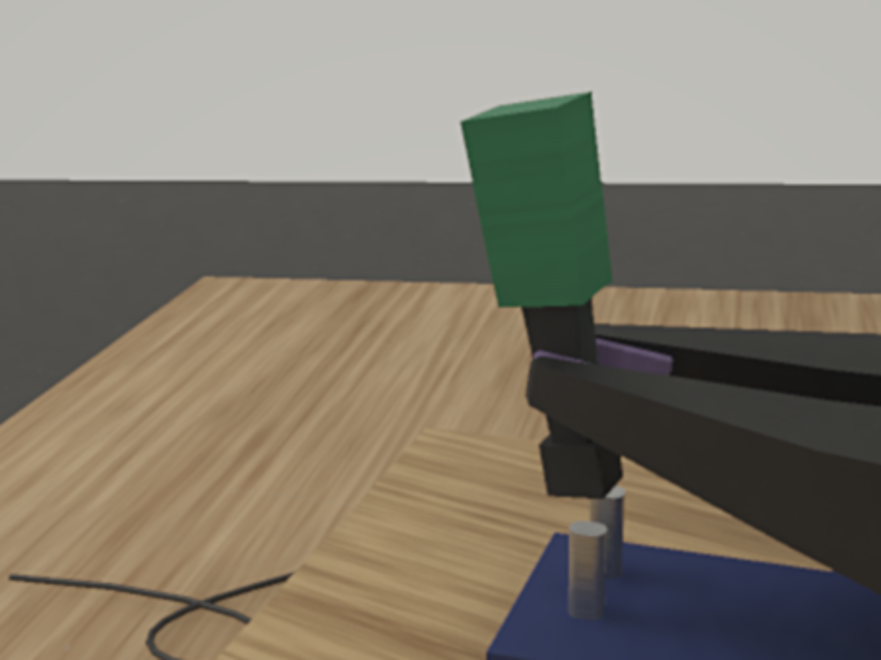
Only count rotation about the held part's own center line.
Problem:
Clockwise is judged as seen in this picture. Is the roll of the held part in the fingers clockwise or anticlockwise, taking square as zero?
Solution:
Clockwise
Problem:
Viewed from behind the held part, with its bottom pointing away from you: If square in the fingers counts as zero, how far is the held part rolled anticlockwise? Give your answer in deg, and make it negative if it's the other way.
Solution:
-9
